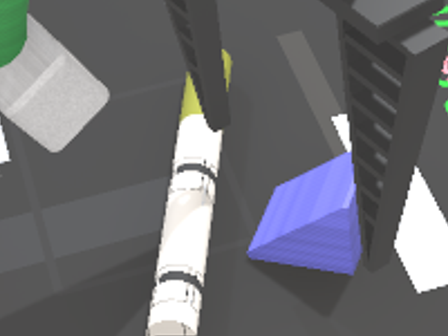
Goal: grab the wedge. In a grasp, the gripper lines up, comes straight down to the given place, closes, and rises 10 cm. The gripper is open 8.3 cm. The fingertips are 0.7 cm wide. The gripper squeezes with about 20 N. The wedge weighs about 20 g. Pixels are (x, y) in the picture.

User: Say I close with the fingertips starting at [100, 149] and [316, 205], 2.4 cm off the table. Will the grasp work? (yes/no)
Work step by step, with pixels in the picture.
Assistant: Way in: a finger hits the wedge at [330, 197].
Answer: no
